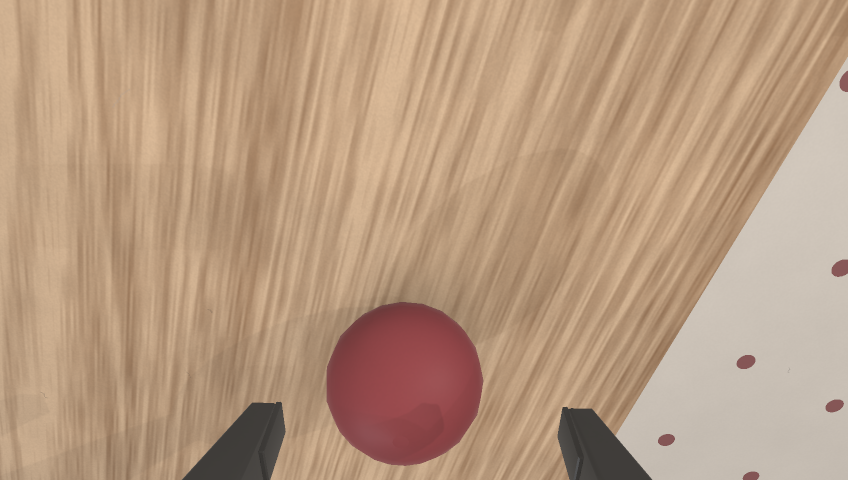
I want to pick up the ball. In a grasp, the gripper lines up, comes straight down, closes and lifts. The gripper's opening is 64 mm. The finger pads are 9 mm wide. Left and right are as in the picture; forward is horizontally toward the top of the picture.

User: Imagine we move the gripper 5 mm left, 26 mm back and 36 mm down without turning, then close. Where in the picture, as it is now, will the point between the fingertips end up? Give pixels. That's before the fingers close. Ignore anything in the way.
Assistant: [407, 394]

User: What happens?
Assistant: It's held firmly, and lifts cleanly.
